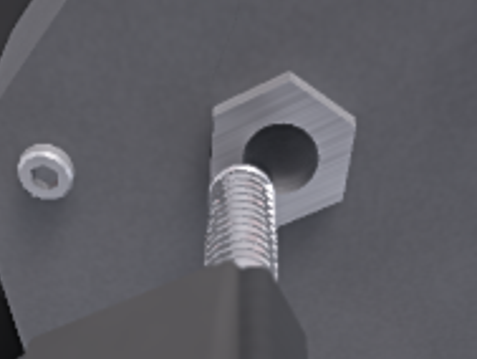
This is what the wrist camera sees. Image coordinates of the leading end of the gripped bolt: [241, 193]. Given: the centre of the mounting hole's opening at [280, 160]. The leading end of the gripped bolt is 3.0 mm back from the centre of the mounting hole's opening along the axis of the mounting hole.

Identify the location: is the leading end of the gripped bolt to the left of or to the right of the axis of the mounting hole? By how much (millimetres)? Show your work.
Tip at [241, 193], mounting hole at [280, 160]
Gap along the axis ≈ 3.0 mm
Pushed straight in, it lands at [241, 175]
Its miss has a component of 39.4 px left
Scale that way ≈ 11.06 px/mm
Offset = 39.4 / 11.06 = 3.6 mm
So: 3.6 mm left
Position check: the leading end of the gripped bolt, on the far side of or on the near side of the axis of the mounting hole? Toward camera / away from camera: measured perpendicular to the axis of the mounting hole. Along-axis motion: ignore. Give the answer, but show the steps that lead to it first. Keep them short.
Tip at [241, 193], mounting hole at [280, 160]
Gap along the axis ≈ 3.0 mm
Pushed straight in, it lands at [241, 175]
Its miss has a component of 14.6 px to the far side
Scale that way ≈ 10.19 px/mm
Offset = 14.6 / 10.19 = 1.4 mm
So: far side
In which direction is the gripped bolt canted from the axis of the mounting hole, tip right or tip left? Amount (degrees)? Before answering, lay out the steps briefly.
Tip at [241, 193]
10 mm back along its center line: [241, 262]
If it were straight, that would be at [241, 262]
The difference has a component of 0.0 px right
At about 12.3 px/mm, that's 0.0 / 12.3 = 0.0 mm
Its tail end leans asin(0.0 / 10) = 0° that way
So: 0°
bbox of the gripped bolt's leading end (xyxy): [209, 163, 273, 222]
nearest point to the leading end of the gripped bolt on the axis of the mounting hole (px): [281, 178]
